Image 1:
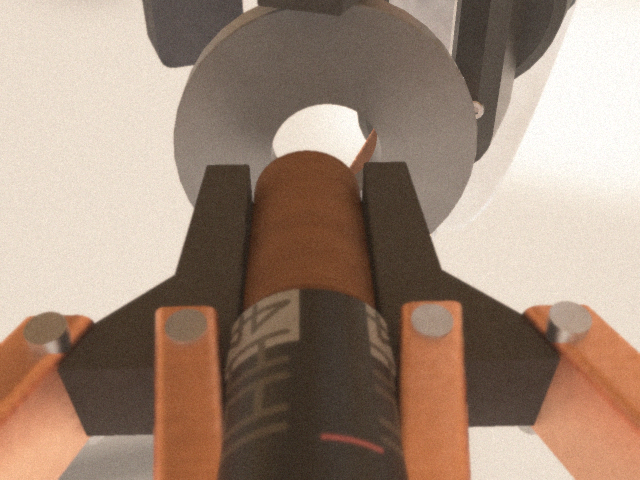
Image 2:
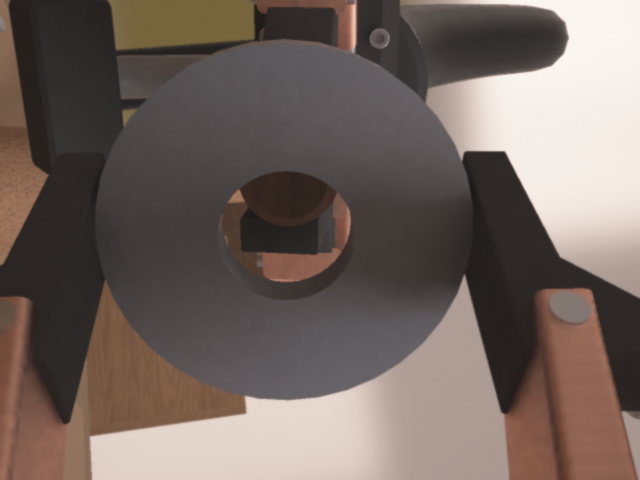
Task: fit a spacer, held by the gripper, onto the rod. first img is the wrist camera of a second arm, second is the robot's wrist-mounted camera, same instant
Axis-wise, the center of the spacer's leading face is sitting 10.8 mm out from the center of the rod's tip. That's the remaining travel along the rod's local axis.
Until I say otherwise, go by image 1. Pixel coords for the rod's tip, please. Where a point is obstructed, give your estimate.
(307, 190)
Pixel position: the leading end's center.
(326, 155)
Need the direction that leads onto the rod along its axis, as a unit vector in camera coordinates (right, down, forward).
[0.03, 0.58, -0.81]
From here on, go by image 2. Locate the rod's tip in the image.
(288, 181)
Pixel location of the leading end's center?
(286, 222)
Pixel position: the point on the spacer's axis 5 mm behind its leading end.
(286, 233)
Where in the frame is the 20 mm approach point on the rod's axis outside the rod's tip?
(287, 220)
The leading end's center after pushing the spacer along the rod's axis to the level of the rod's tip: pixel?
(287, 201)
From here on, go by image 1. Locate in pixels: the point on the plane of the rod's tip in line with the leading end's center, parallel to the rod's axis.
(328, 188)
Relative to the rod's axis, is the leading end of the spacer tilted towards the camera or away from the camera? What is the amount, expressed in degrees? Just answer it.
towards, 0.9°
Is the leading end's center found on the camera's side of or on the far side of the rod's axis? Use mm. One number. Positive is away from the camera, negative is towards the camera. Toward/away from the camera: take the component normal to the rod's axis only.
0
